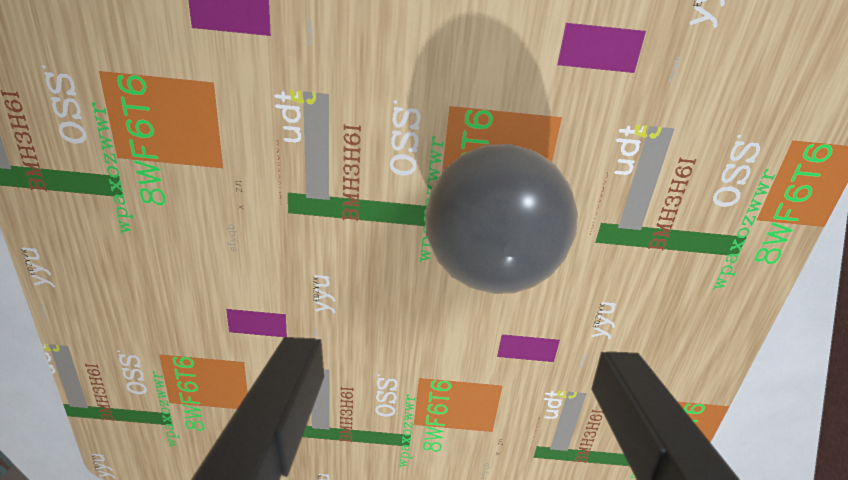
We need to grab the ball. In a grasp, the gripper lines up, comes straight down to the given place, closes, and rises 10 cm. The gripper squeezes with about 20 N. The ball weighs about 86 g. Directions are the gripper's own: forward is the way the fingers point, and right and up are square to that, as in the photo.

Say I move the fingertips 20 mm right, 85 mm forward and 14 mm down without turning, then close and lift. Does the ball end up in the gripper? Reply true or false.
false
